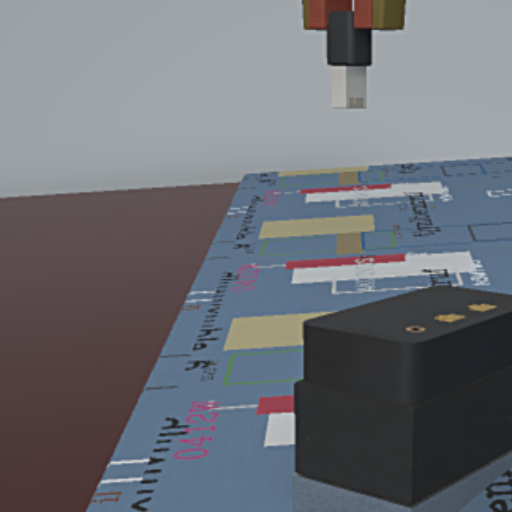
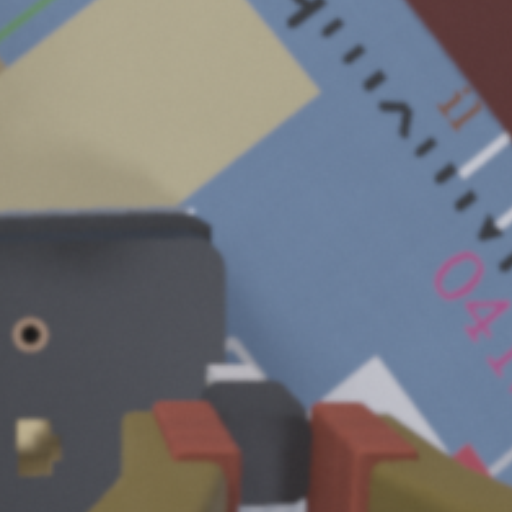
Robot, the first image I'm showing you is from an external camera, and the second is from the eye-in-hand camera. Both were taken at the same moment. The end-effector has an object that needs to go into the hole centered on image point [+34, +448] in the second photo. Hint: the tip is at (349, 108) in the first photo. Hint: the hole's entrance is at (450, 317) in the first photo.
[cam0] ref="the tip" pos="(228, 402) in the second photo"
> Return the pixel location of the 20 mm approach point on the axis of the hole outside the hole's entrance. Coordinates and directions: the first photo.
(452, 267)
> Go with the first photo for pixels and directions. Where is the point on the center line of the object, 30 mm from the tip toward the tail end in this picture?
(349, 21)
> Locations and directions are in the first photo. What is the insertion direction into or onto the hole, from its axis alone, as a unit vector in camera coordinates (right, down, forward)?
[-0.02, 0.96, 0.27]
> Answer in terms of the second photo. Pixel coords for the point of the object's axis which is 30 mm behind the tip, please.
(263, 454)
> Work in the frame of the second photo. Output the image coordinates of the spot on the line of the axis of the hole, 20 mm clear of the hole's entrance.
(34, 473)
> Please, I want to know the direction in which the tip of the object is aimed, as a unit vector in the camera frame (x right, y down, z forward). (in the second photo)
[0.00, -0.23, 0.97]
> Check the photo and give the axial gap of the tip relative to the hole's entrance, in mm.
78.3 mm
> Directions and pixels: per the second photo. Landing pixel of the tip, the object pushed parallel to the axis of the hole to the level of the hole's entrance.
(171, 320)
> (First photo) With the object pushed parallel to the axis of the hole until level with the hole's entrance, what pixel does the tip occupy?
(348, 319)
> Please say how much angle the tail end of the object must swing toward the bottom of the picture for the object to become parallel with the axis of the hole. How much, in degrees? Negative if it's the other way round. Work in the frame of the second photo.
0
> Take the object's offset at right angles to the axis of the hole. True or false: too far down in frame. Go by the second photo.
False
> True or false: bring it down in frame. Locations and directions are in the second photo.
True
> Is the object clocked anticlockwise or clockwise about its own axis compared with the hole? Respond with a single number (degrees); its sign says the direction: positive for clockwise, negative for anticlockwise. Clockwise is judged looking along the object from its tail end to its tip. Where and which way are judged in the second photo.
+2
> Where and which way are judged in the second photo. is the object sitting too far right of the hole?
yes
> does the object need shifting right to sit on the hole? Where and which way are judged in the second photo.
no
